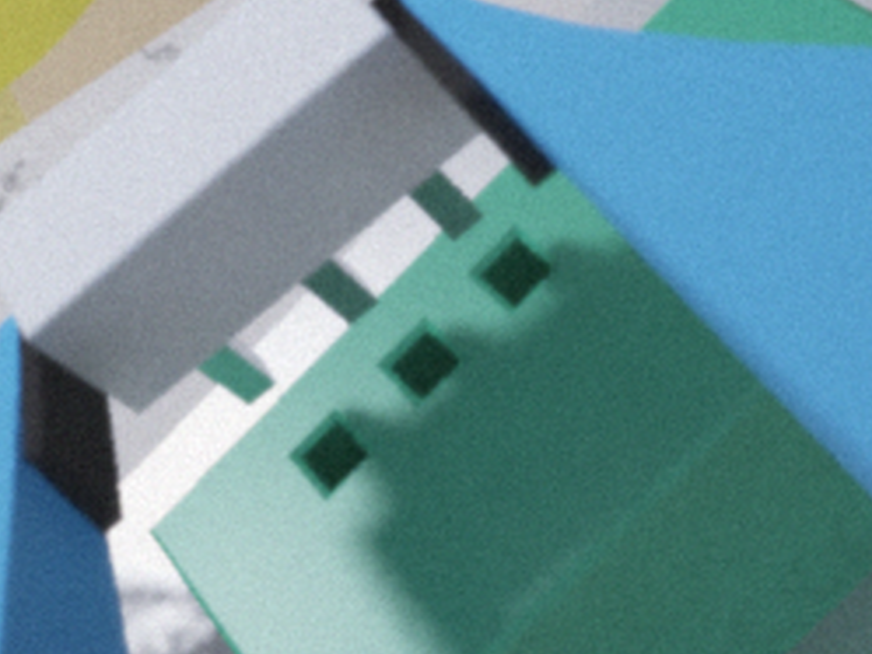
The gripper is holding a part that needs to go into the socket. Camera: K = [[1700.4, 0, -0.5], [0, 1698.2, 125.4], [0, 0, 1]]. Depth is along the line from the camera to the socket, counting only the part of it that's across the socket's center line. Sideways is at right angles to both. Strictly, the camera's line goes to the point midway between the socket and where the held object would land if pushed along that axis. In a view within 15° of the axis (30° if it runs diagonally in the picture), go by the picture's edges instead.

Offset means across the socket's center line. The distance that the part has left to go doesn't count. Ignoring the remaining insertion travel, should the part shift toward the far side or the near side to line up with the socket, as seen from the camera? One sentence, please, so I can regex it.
It should shift toward the near side.
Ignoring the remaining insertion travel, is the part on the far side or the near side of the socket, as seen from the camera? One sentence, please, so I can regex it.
It is on the far side.
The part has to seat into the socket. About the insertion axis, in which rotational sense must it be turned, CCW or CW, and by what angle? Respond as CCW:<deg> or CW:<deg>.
CCW:8
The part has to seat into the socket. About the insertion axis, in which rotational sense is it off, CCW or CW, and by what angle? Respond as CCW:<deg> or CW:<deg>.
CW:8
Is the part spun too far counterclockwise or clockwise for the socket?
Clockwise
